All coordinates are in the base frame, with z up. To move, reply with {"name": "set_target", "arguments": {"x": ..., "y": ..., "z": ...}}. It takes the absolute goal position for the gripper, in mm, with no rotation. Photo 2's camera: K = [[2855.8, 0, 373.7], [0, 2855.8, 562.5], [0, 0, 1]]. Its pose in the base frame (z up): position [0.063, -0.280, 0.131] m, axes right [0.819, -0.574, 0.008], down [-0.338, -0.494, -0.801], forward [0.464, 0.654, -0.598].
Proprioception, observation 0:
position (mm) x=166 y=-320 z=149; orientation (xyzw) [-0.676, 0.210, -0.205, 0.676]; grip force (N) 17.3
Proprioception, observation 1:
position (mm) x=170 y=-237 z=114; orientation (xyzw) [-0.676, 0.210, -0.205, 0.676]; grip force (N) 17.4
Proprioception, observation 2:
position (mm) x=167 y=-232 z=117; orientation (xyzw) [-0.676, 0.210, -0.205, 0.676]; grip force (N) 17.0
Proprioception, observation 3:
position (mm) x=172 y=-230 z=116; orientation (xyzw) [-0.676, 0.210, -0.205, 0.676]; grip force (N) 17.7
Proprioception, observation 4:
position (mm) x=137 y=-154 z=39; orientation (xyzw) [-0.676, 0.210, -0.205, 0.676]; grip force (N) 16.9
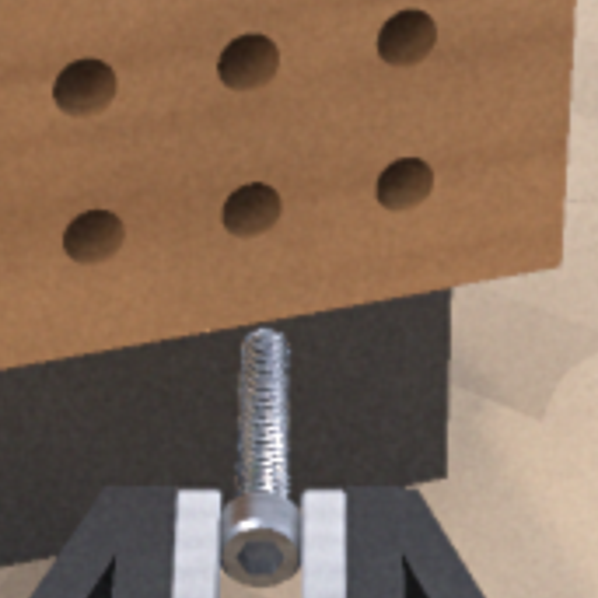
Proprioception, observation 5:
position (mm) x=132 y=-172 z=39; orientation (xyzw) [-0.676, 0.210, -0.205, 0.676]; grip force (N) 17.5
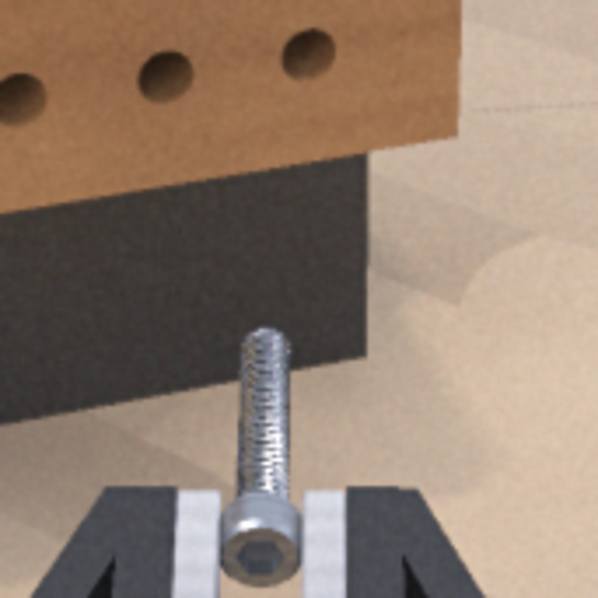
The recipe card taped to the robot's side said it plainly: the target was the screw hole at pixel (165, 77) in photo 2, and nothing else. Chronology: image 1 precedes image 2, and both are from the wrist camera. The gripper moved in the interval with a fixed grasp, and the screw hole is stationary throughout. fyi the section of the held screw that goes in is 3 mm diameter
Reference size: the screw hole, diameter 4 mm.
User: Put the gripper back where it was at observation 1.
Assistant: {"name": "set_target", "arguments": {"x": 170, "y": -237, "z": 114}}
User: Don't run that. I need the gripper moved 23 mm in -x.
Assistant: {"name": "set_target", "arguments": {"x": 109, "y": -172, "z": 39}}
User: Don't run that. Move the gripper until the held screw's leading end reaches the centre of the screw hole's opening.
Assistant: {"name": "set_target", "arguments": {"x": 143, "y": -143, "z": 42}}
